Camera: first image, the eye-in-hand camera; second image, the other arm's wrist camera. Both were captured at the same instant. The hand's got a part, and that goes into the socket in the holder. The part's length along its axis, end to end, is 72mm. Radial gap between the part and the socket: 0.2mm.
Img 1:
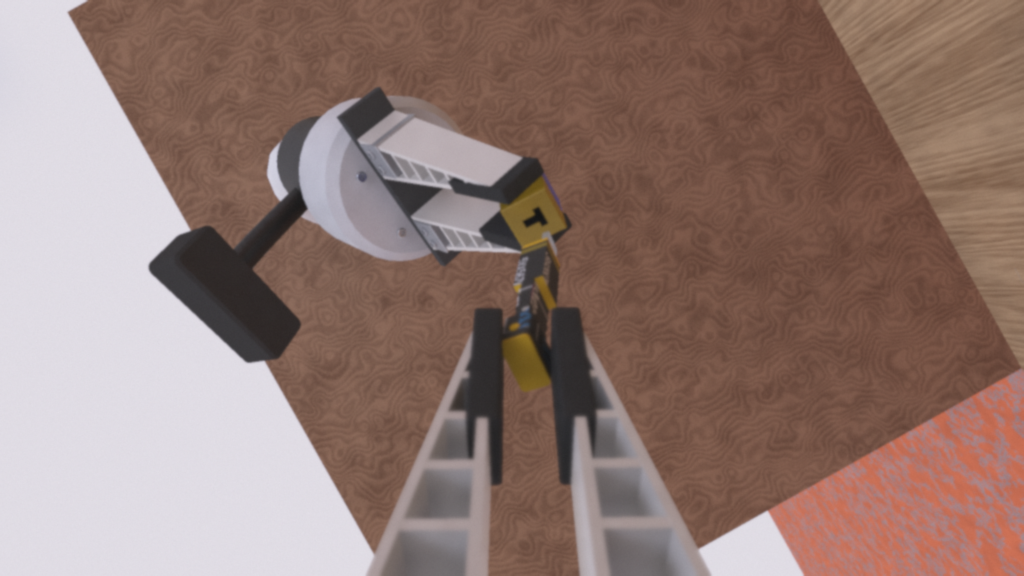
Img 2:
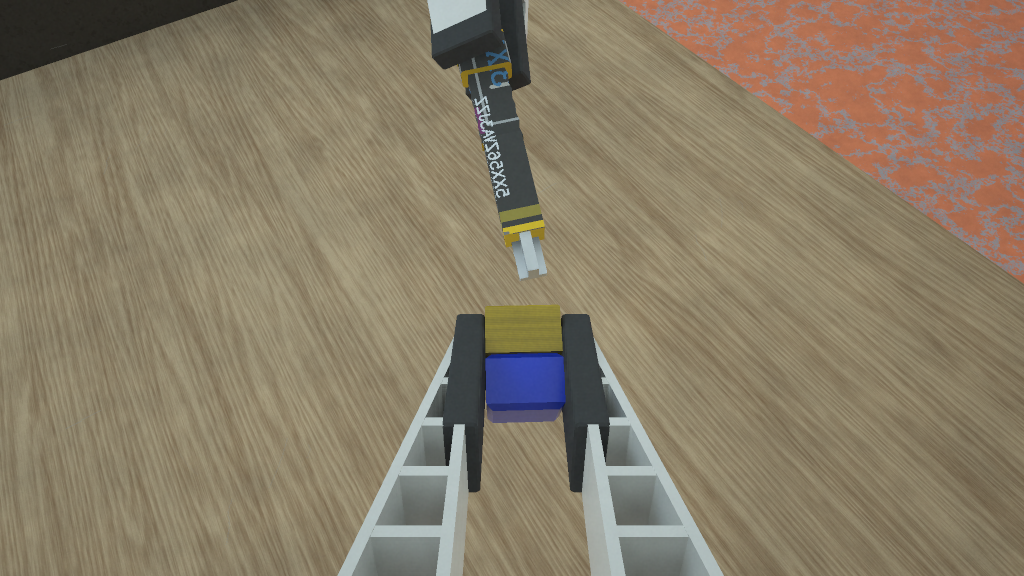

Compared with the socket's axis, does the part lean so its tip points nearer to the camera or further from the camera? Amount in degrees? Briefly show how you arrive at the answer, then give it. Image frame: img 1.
Tip at (543, 243)
50 mm back along its center line: (532, 317)
If it were straight, that would be at (561, 336)
The difference has a component of 22.0 px nearer to the camera
At about 3.01 px/mm, that's 22.0 / 3.01 = 7.3 mm
Its tail end leans asin(7.3 / 50) = 8° that way, so its tip points further from the camera
Answer: 8° further

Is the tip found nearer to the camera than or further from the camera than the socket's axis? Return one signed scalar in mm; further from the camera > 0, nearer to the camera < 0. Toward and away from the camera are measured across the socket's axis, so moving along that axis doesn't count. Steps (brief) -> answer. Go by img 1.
Img 1: tip at (543, 243), socket at (534, 219)
Img 2: tip at (533, 274), socket at (520, 317)
Let g be the gap along the axis, d the offset away from img 1's camera, and s the offset to the right in img 1
s ≈ 1.5 mm
In img 1 it looks 8.3 mm out along the axis: 0.47 g + 0.89 d - 0.01 s = 8.3
In img 2 it looks 10.7 mm out along the axis: 0.94 g + 0.08 d - 0.33 s = 10.7
Solving: g = 11.6 mm, d = 3.2 mm
Answer: 3.2
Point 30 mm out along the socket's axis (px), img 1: (542, 265)
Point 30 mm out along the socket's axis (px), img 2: (516, 209)
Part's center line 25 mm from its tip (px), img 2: (512, 186)
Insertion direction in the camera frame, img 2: [0.03, 0.92, -0.38]
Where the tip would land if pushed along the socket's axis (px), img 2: (535, 317)
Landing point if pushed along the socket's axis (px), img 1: (539, 227)

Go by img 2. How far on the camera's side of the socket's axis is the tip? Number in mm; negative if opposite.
-0.6
